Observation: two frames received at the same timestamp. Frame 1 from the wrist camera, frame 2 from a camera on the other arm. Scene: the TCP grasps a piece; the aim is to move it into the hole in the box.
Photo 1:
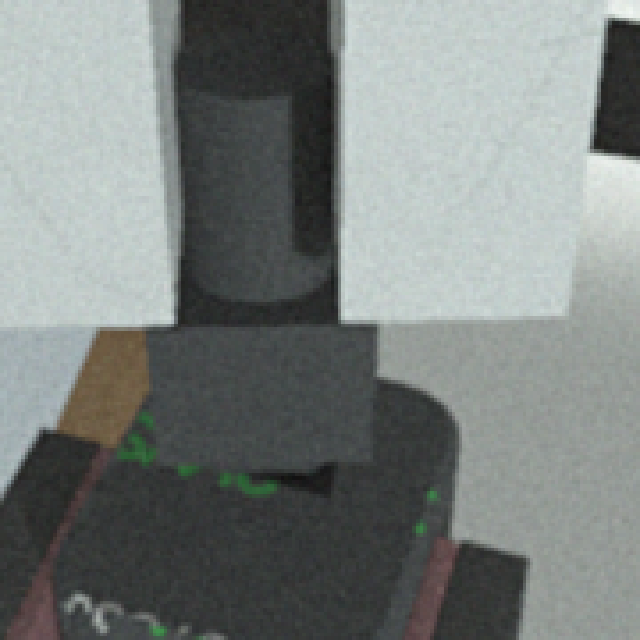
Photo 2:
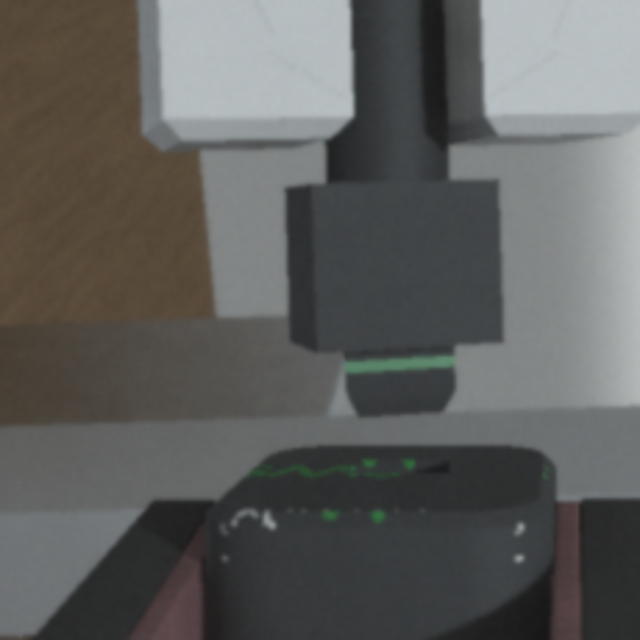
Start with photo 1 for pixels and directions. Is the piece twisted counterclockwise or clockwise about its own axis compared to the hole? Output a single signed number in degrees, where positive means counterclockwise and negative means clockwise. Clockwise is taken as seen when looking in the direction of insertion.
20
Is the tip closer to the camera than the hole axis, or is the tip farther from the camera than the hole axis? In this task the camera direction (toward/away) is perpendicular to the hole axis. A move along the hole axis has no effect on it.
closer
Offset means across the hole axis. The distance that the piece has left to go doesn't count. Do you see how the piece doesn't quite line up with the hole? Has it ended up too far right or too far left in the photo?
It's ended up too far left.
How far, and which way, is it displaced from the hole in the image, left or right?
1 mm left
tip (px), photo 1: (266, 451)
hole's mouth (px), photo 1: (284, 457)
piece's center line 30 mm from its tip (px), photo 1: (255, 119)
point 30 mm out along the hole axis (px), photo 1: (285, 153)
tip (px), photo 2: (395, 412)
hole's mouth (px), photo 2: (402, 466)
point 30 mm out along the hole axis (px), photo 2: (398, 105)
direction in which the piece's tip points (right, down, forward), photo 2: [0.03, 1.00, 0.01]
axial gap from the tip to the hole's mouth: 5 mm
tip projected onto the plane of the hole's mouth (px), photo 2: (396, 476)
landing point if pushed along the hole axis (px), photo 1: (266, 497)
